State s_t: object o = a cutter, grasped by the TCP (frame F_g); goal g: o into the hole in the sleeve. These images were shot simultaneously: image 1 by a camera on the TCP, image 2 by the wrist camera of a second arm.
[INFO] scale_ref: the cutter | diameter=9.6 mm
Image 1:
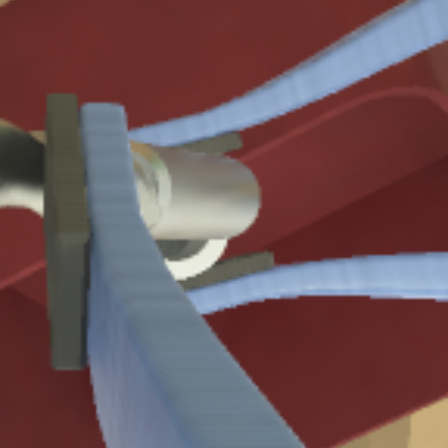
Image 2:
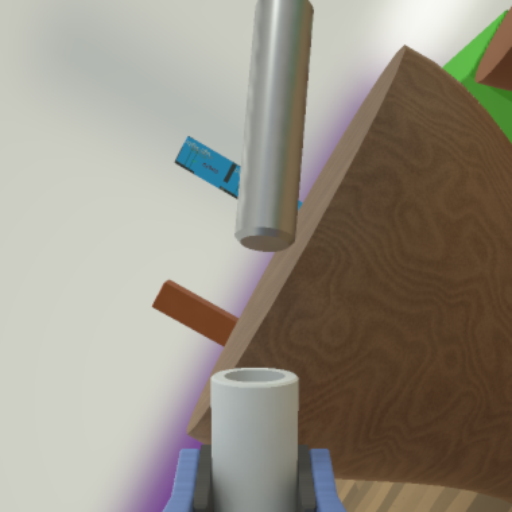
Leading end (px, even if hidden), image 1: (222, 197)
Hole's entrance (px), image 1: (174, 221)
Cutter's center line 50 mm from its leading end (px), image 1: (91, 186)
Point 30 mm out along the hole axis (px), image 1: (203, 217)
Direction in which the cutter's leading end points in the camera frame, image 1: [0.35, 0.16, 0.92]
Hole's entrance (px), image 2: (254, 375)
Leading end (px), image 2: (264, 243)
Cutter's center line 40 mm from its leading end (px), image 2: (284, 10)
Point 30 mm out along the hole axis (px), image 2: (254, 192)
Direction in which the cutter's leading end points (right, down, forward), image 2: [-0.08, 0.99, -0.13]
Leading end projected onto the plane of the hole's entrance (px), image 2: (264, 380)
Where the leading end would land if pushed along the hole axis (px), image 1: (199, 202)
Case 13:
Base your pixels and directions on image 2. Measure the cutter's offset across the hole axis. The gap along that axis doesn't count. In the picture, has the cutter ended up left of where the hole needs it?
No
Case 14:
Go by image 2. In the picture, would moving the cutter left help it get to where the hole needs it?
Yes
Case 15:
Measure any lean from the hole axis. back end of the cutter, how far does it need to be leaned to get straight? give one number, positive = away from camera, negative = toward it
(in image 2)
-21.2°
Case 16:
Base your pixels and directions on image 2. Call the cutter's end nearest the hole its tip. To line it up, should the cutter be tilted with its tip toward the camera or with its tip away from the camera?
Tilt it 21.2° with its tip away from the camera.
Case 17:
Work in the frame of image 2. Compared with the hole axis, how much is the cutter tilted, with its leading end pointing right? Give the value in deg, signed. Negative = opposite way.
-4.7
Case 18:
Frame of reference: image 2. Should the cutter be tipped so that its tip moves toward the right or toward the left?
Its tip should move toward the right.
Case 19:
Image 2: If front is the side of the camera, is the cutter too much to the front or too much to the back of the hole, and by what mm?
Too much to the front, 4 mm.
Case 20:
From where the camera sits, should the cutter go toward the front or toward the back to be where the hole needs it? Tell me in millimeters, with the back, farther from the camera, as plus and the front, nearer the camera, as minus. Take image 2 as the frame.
+4 mm
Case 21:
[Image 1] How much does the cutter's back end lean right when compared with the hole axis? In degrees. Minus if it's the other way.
-21.6
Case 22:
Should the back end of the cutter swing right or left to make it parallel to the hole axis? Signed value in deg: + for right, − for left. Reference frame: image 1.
21.6
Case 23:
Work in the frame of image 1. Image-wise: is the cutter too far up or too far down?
Too far up
